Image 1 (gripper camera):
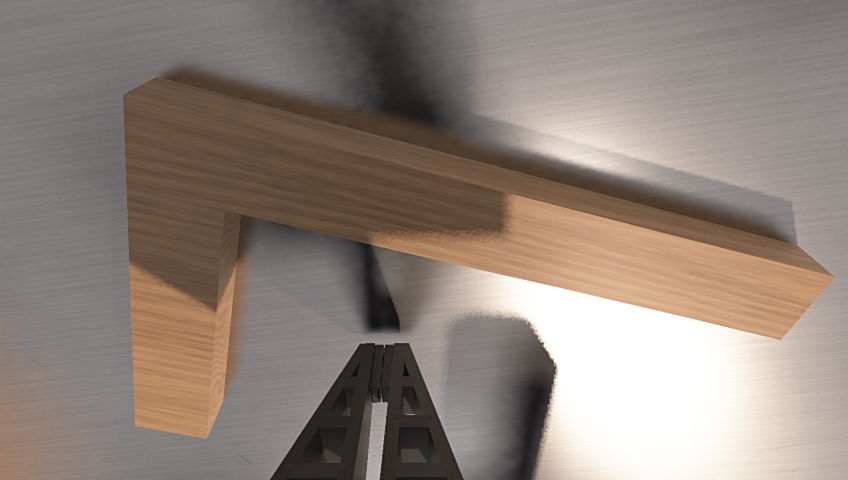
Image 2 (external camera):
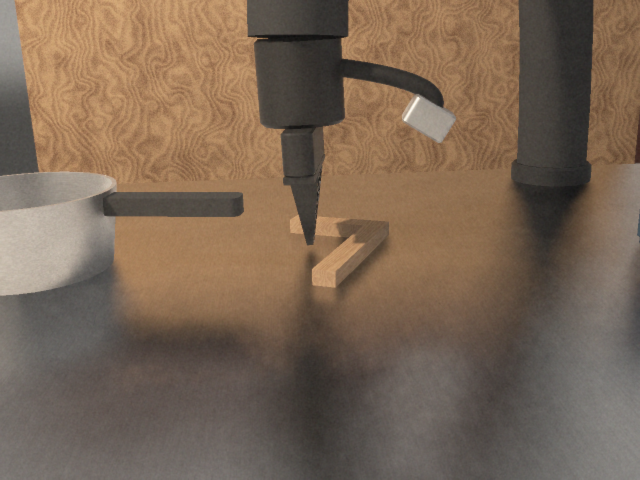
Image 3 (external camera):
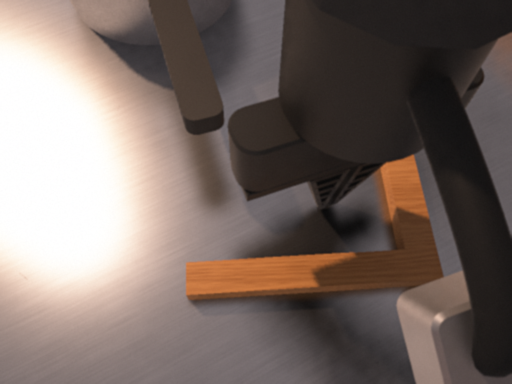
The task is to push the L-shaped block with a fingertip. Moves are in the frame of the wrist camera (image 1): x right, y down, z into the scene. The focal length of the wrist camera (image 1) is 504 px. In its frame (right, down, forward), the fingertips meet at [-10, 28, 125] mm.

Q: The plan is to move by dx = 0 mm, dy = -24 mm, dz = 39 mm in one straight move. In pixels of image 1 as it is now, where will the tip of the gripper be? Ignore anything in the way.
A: [395, 252]

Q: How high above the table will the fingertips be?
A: -41 mm

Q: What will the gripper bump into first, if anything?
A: The table
